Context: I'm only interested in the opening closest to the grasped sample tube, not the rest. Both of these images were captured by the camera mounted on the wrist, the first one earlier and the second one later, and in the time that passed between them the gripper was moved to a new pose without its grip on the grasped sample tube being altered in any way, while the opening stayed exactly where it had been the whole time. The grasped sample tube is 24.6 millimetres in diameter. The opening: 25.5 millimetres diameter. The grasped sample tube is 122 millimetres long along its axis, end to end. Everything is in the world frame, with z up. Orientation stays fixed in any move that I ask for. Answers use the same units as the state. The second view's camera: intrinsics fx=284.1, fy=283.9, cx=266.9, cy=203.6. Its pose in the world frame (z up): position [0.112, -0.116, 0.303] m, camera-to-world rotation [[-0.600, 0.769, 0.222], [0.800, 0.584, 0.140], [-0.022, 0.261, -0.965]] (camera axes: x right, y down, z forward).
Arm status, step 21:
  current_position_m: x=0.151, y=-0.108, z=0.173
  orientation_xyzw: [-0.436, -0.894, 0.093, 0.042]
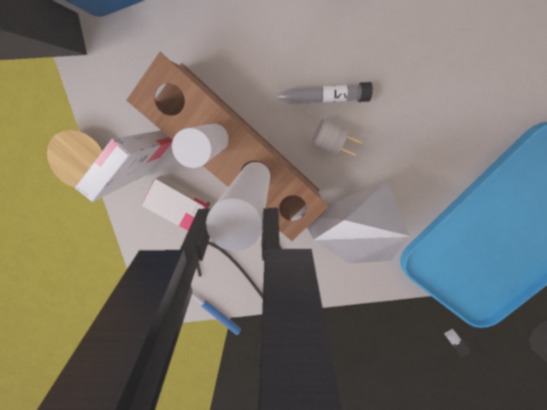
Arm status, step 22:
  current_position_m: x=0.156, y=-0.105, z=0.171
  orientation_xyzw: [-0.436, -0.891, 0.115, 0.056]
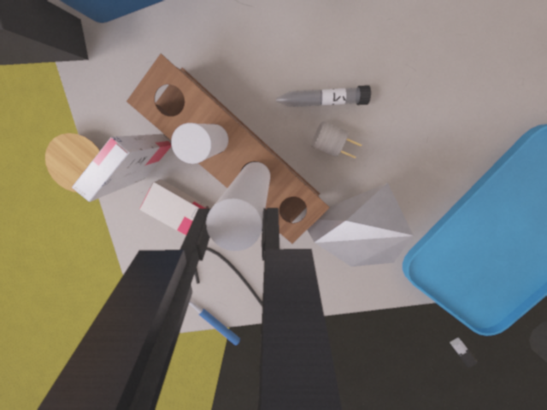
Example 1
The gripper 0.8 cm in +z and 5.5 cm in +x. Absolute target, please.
x=0.211, y=-0.105, z=0.179
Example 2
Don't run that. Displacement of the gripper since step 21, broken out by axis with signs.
x=0.005, y=0.003, z=-0.002
